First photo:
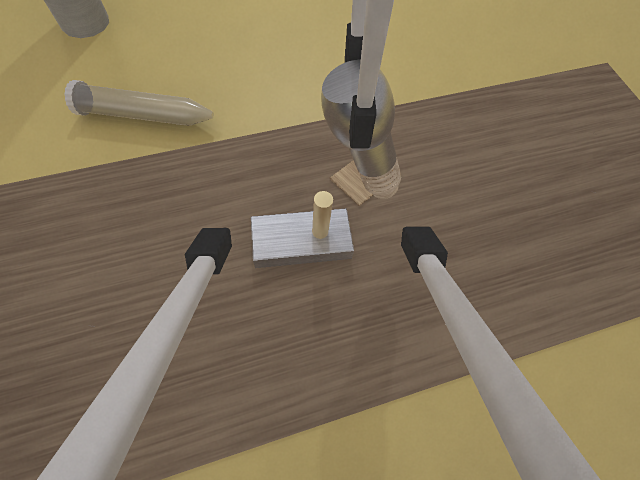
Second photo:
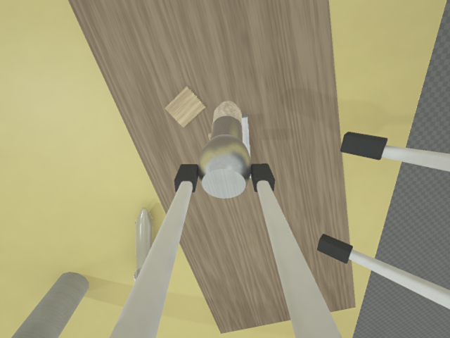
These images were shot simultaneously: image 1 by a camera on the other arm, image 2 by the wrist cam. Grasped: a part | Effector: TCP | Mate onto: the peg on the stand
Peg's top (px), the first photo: [323, 199]
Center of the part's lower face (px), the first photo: [384, 187]
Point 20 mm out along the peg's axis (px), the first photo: [325, 179]
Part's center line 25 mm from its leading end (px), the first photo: [376, 160]
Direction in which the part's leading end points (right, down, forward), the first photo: [0.33, 0.44, 0.84]
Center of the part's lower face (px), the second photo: [228, 110]
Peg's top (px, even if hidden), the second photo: [235, 152]
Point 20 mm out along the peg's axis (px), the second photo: [236, 160]
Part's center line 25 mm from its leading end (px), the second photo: [227, 128]
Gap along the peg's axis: 2.9 mm
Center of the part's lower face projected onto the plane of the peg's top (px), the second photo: [228, 109]
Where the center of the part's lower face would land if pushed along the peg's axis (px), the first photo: [383, 190]
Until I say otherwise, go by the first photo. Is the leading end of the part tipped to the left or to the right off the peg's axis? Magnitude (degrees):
21.7° right
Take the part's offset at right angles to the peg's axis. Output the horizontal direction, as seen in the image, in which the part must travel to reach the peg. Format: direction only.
left
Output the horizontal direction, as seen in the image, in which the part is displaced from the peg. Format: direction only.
right
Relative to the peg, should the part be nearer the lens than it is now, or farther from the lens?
Nearer
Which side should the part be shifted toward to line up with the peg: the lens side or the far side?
the lens side
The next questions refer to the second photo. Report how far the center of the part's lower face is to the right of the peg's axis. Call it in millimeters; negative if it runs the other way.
-6.3
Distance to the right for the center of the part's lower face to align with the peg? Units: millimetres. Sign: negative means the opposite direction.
6.3
